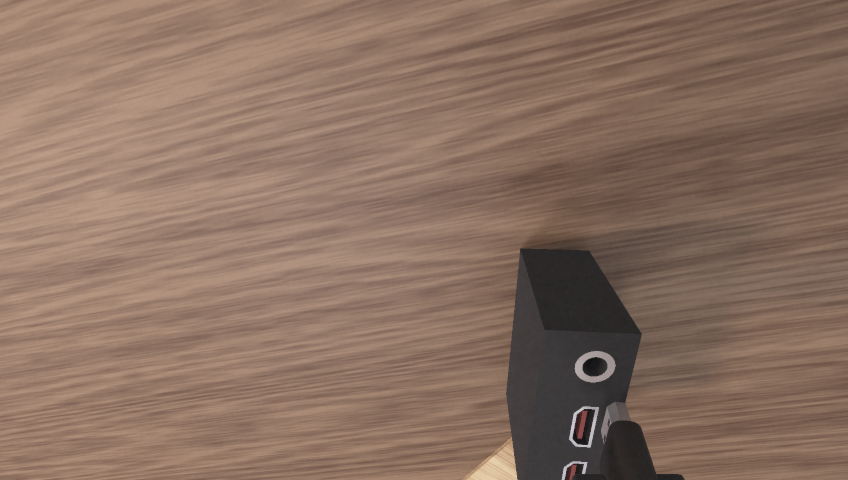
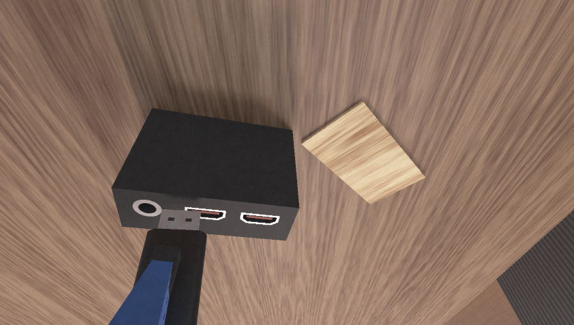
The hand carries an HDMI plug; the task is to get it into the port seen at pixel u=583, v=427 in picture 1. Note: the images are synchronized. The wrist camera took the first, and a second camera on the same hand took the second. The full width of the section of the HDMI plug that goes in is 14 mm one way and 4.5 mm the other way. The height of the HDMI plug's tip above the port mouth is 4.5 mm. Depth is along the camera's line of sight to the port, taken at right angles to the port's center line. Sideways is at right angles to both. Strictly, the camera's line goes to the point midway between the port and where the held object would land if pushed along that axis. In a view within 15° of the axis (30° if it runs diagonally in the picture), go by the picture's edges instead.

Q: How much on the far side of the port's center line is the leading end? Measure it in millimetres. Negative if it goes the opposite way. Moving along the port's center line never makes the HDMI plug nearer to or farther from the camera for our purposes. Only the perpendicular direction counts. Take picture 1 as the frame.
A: -5
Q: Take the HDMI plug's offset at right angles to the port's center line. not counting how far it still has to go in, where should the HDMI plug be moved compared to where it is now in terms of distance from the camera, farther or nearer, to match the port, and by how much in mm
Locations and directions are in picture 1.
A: farther, 5 mm
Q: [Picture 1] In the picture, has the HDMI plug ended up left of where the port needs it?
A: No
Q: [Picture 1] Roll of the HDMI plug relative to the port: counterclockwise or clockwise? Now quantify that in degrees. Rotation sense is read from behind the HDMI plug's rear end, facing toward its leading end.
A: 0 deg
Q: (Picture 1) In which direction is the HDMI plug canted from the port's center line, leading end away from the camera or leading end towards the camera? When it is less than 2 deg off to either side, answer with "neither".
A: neither
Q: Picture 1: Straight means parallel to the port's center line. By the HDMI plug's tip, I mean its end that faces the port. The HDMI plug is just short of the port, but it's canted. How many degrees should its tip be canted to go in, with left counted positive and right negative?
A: +6°
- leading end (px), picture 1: [612, 419]
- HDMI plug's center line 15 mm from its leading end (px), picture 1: [624, 466]
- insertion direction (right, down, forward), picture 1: [0.08, -0.40, 0.91]
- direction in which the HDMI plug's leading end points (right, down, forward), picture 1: [0.17, -0.44, 0.88]
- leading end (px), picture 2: [182, 212]
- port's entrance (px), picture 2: [205, 213]
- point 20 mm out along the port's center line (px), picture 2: [196, 258]
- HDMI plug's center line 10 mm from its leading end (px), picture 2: [177, 236]
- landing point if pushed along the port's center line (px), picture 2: [184, 203]
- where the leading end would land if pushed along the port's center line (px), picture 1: [607, 407]
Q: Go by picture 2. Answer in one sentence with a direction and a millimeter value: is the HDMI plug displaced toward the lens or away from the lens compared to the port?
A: It is displaced 5 mm toward the lens.
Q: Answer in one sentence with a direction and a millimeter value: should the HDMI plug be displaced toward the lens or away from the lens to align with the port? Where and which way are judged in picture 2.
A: It should be displaced 5 mm away from the lens.
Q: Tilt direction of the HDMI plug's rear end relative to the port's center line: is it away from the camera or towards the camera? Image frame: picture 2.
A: away
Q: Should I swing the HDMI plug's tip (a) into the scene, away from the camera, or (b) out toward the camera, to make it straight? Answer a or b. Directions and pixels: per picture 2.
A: a
